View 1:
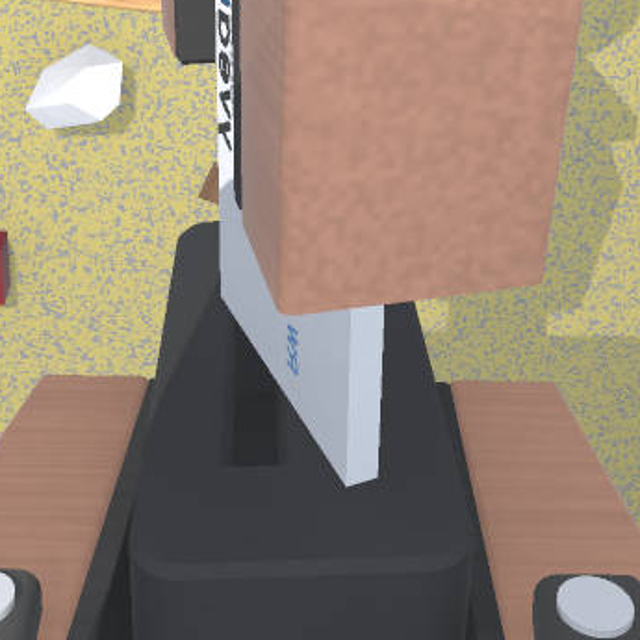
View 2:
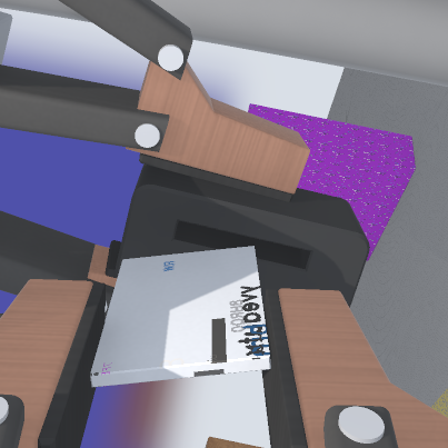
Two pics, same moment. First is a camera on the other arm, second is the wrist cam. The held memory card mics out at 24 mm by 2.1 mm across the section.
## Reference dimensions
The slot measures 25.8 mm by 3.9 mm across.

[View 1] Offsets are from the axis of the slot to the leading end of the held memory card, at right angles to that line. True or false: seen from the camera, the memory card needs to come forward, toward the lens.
False

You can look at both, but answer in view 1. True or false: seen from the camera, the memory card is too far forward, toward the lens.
True

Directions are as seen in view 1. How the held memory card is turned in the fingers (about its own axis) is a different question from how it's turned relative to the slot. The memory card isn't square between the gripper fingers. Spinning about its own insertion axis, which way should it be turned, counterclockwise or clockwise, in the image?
clockwise

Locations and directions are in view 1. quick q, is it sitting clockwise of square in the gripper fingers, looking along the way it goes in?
no

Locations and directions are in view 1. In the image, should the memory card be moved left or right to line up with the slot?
Left

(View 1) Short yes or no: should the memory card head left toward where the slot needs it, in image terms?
Yes

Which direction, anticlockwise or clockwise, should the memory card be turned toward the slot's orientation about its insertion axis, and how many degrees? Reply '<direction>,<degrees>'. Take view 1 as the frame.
clockwise,20

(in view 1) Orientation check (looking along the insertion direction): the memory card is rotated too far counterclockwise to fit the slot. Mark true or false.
True

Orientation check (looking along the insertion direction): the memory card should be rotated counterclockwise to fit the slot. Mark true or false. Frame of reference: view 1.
False
